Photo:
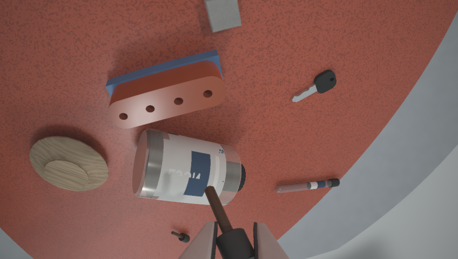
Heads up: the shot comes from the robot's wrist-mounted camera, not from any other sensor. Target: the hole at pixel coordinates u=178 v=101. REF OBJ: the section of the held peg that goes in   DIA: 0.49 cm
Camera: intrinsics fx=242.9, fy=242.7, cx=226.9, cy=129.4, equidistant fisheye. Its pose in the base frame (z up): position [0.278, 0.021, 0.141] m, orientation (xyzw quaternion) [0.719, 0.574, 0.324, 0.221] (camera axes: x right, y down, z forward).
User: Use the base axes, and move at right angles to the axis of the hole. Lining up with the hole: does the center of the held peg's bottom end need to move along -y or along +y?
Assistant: -y

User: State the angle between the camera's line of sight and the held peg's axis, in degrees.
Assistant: 62

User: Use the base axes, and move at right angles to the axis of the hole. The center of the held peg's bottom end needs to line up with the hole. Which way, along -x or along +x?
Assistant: -x

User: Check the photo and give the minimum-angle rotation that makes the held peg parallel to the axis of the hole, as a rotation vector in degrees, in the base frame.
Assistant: [10, -4, 0]

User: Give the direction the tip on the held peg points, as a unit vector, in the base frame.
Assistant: [-0.07, -0.17, -0.98]

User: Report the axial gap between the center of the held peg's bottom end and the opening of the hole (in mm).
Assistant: 55.1

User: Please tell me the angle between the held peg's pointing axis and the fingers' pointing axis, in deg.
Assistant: 32

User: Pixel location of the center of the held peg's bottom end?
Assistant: (208, 187)

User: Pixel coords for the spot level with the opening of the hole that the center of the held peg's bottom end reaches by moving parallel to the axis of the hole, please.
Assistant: (194, 111)

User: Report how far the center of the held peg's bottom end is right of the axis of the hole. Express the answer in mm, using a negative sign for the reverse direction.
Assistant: 8.3

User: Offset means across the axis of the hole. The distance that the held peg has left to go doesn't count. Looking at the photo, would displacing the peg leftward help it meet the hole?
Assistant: Yes

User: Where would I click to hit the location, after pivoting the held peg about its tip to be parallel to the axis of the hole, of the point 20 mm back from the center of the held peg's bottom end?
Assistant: (216, 227)

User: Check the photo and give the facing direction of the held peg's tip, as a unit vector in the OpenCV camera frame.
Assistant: [-0.38, -0.68, 0.62]

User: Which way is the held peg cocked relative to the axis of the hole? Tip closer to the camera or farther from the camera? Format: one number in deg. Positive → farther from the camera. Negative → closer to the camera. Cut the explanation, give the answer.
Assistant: -3

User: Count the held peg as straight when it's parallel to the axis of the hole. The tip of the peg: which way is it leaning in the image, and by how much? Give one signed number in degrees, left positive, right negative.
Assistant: 10°

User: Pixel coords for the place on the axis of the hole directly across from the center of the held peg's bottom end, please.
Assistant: (188, 179)

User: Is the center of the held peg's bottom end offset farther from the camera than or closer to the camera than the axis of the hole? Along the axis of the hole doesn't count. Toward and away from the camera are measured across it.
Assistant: farther
